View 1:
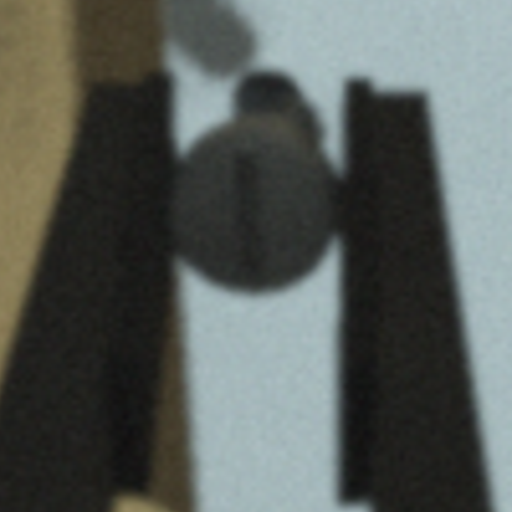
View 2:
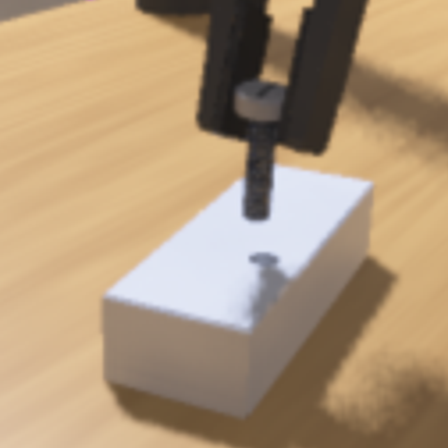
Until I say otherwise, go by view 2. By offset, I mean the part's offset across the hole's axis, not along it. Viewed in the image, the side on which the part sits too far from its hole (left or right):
Left
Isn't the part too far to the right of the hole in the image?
No
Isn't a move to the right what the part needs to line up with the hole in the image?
Yes
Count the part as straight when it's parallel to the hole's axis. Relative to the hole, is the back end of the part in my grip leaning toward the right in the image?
Yes
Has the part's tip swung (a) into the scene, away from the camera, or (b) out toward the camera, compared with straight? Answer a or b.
a
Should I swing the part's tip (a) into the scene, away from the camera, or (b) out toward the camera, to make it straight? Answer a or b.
b
